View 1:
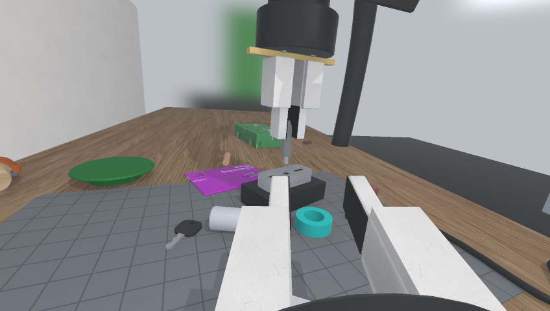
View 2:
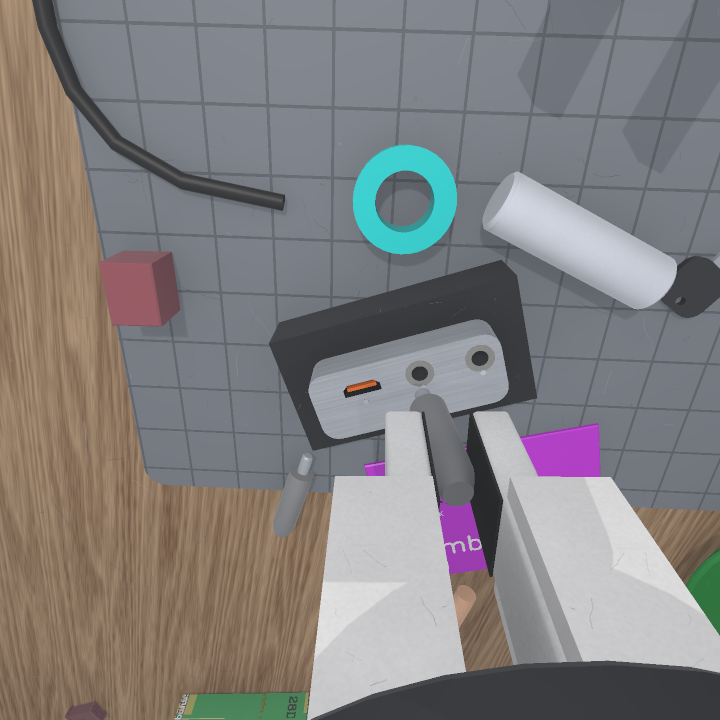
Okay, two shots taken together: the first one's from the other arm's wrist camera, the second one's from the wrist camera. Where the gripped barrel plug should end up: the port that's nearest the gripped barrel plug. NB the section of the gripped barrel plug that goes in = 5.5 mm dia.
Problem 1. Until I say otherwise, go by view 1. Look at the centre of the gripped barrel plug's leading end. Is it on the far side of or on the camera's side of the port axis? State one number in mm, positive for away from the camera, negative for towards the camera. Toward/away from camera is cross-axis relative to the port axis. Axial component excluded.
1.9

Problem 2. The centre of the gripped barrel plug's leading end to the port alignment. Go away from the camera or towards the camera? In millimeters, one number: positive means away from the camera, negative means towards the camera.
-1.9

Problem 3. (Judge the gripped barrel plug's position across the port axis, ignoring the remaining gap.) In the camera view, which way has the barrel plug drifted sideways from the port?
To the left

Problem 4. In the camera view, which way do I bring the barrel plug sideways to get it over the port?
To the right

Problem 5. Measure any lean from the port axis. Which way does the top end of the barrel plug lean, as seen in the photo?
Left

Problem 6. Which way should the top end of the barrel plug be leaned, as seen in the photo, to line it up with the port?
Right

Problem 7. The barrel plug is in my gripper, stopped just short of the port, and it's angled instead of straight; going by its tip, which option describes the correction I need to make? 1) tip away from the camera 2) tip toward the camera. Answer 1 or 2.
2

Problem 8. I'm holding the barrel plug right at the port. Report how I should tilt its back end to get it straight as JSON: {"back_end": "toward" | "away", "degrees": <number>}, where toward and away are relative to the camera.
{"back_end": "away", "degrees": 2}
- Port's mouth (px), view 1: (286, 173)
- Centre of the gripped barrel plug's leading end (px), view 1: (286, 164)
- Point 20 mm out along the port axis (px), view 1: (287, 157)
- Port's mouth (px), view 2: (419, 373)
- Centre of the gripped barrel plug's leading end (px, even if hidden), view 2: (422, 393)
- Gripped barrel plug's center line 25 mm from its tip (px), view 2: (436, 433)
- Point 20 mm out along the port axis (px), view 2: (424, 400)
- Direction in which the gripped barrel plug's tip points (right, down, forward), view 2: [-0.05, -0.43, 0.90]
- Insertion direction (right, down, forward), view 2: [0.03, -0.44, 0.90]
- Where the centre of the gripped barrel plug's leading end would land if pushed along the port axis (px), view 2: (419, 378)
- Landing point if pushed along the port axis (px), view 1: (285, 172)
